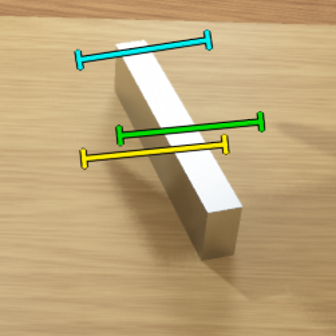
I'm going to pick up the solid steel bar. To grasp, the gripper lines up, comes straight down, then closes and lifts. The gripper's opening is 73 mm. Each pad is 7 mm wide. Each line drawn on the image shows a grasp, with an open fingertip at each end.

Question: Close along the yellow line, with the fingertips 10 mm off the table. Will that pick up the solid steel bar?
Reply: Yes
